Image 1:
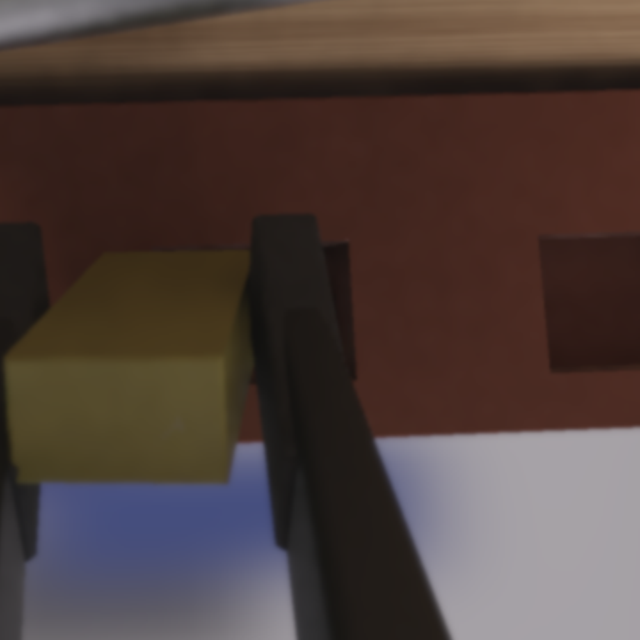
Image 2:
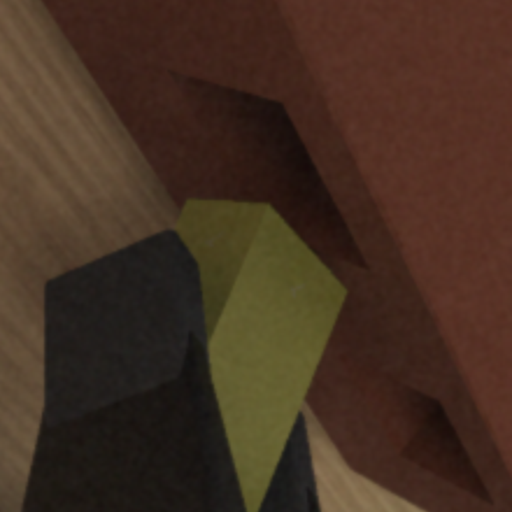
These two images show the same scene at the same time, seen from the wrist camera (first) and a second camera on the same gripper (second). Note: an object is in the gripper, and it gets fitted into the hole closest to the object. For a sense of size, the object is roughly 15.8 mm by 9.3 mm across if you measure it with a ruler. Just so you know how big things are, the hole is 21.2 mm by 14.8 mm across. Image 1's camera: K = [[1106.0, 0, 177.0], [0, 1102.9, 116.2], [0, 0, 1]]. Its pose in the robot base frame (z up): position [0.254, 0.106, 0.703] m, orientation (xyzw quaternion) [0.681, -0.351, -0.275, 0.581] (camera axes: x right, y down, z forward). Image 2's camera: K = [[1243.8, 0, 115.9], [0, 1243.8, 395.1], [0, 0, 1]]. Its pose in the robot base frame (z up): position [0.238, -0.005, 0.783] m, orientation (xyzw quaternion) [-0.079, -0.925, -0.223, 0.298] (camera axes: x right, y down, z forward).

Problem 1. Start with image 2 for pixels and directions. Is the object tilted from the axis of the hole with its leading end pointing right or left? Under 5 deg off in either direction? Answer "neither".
left
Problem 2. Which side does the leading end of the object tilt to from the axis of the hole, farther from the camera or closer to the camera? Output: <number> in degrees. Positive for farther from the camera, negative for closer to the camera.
3.9
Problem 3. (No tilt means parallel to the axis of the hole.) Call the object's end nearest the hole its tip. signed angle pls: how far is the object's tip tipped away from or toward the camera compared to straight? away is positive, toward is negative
+3.9°
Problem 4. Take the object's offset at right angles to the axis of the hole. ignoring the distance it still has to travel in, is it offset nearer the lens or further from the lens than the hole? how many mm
further from the lens, 6.8 mm
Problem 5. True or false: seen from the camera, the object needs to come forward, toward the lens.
True
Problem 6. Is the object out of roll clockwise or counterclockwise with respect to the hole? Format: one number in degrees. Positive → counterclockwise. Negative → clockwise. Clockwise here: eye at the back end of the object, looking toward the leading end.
0.0
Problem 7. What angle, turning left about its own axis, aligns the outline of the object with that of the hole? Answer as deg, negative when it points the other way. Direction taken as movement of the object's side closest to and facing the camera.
0.0
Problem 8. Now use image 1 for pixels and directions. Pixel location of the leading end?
(181, 294)
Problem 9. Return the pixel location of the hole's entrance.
(254, 313)
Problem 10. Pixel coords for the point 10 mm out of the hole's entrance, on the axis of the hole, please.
(264, 313)
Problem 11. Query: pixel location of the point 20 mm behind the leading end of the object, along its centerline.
(151, 351)
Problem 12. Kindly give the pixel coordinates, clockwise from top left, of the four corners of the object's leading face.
(104, 251), (255, 249), (258, 338), (109, 339)
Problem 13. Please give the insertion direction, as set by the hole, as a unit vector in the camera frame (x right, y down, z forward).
[-0.04, 0.17, 0.98]
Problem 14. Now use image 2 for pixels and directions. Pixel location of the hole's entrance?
(271, 172)
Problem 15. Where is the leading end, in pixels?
(270, 243)
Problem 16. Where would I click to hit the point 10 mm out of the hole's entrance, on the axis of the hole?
(198, 253)
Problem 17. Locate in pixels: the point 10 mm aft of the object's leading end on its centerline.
(230, 336)
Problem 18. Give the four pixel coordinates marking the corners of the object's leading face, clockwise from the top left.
(188, 195), (270, 201), (348, 288), (270, 279)
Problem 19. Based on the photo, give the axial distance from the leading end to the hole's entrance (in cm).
0.26
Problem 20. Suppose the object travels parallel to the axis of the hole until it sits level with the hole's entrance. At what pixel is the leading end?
(287, 223)
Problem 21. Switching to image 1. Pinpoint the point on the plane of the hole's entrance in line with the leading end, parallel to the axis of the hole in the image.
(180, 295)
